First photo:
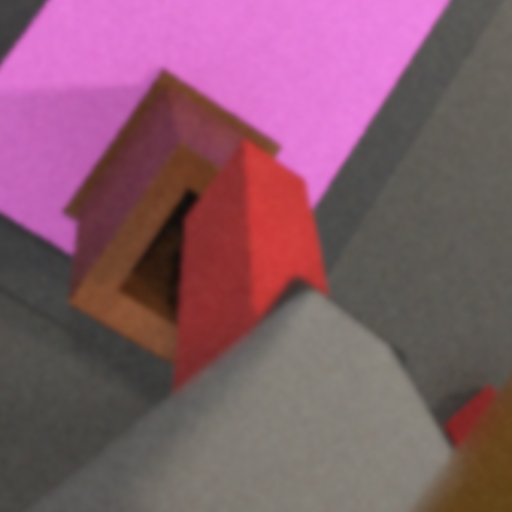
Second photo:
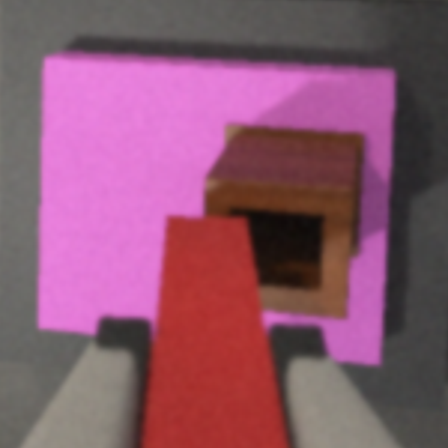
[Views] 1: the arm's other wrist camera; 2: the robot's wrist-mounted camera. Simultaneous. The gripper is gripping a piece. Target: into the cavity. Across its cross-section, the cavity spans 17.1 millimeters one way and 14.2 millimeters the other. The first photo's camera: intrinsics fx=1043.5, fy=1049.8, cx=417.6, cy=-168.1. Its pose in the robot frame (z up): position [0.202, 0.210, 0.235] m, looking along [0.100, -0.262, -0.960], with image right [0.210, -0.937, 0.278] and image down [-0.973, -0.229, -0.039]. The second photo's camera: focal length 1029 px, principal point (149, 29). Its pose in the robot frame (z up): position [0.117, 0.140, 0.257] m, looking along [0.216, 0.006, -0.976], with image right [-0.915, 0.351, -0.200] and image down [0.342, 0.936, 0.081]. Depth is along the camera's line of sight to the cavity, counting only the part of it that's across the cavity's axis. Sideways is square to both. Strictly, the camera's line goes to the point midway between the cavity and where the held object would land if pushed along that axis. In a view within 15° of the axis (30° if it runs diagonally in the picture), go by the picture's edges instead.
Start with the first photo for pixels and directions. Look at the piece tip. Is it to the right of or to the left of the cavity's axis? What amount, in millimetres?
Right, 9.9 mm
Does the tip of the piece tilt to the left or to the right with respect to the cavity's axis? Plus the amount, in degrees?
Right, 7 degrees
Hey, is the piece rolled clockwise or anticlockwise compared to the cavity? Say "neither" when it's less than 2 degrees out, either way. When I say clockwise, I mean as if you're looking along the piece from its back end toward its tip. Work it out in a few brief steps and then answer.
Across its tip, its midline runs from (220, 179) to (271, 212)
Matched to the cavity, that would run from (220, 179) to (271, 212)
So it's rolled about 0°
=> neither
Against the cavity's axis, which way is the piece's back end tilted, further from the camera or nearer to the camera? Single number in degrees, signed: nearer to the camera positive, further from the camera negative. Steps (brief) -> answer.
If it were straight, the piece would be seen about 18° from end-on
It's seen about 24° from end-on
Its back end leans 24 - 18 = 6° further from the camera, so its tip points nearer to the camera
=> -6
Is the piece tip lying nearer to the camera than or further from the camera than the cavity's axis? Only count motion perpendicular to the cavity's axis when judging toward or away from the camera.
Nearer
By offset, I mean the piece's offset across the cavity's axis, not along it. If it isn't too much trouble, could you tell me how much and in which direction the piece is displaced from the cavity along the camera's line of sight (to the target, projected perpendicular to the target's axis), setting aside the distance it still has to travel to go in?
7.4 mm toward the camera
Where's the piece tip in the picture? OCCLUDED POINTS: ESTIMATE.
(246, 195)
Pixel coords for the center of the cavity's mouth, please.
(192, 263)
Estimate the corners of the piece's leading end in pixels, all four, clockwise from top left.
(245, 144), (296, 178), (247, 246), (195, 213)
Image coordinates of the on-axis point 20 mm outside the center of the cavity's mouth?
(203, 318)
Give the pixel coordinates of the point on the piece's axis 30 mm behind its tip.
(252, 303)
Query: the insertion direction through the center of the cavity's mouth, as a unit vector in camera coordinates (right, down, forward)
[-0.28, 0.04, 0.96]
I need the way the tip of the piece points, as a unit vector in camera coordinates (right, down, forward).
[-0.19, -0.09, 0.98]
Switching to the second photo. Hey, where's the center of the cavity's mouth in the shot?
(275, 249)
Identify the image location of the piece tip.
(204, 245)
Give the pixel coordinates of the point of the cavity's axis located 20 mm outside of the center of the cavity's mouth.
(265, 285)
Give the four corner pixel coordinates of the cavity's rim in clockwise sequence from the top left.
(229, 206), (325, 214), (321, 292), (226, 282)
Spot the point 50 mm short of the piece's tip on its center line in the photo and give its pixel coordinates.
(208, 359)
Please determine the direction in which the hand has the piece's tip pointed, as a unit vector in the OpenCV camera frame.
[0.04, -0.09, 1.00]
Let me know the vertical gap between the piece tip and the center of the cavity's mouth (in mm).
2.8 mm
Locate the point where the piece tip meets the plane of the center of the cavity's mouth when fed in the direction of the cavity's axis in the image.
(206, 241)
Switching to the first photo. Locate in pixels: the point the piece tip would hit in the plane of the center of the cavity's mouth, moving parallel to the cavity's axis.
(244, 190)
